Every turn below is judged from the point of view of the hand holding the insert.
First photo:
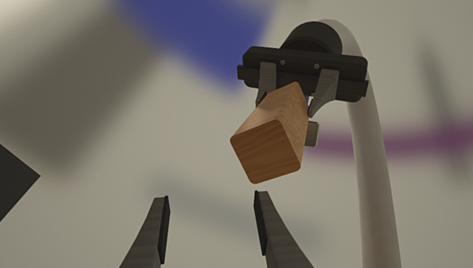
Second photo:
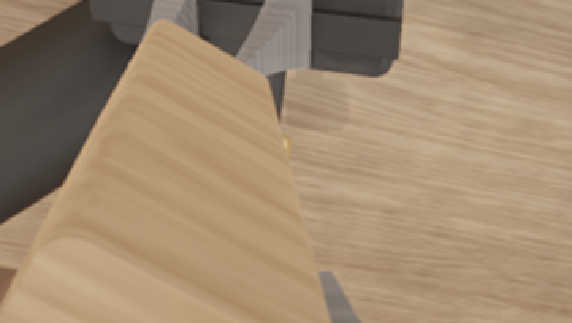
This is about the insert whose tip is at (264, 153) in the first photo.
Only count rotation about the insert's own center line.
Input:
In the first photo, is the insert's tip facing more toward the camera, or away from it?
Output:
toward
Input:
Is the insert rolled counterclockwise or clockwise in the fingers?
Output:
clockwise
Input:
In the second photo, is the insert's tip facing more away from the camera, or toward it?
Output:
away
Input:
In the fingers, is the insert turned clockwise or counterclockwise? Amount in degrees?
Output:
clockwise, 30°
